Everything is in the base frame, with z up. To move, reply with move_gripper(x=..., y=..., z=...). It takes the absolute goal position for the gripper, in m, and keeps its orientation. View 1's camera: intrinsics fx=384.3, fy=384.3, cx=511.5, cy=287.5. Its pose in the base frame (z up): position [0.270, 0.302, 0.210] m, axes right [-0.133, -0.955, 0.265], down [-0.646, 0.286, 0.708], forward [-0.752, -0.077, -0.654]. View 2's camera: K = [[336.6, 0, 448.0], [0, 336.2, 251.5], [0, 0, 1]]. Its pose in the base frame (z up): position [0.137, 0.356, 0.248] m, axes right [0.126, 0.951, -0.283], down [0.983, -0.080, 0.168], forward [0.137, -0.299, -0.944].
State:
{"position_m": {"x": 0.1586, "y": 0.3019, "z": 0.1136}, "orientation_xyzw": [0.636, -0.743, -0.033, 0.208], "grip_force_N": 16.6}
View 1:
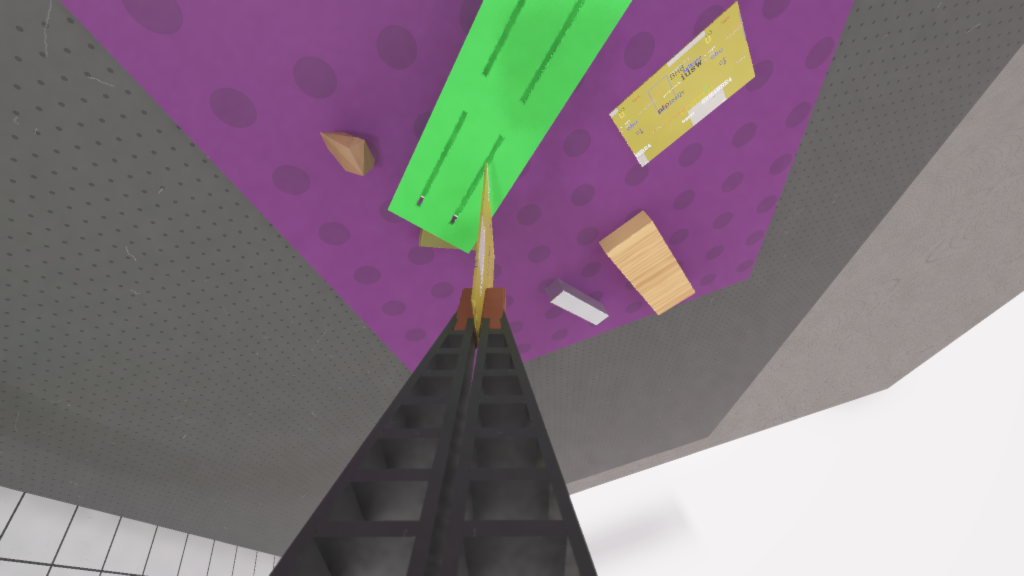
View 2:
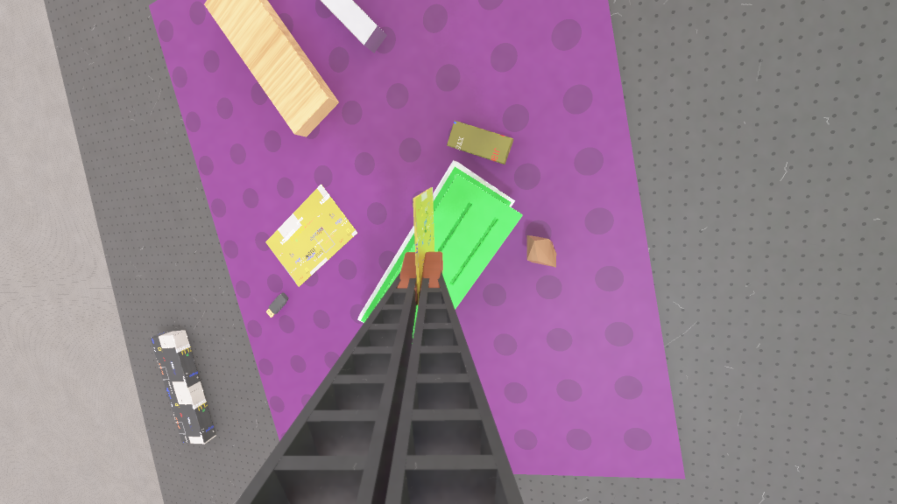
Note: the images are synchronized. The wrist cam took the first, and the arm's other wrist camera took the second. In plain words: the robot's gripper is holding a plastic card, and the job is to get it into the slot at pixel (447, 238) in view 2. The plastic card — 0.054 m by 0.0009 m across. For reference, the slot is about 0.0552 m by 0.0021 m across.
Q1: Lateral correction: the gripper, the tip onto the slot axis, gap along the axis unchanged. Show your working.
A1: Now at {"x": 0.1586, "y": 0.3019, "z": 0.1136}
Move by {"x": 0.0101, "y": 0.0070, "z": -0.0048}
x: 0.1586 + 0.0101 = 0.1687
y: 0.3019 + 0.0070 = 0.3089
z: 0.1136 - 0.0048 = 0.1088
So: move_gripper(x=0.1687, y=0.3089, z=0.1088)
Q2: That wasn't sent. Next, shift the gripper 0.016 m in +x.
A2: move_gripper(x=0.1746, y=0.3019, z=0.1136)
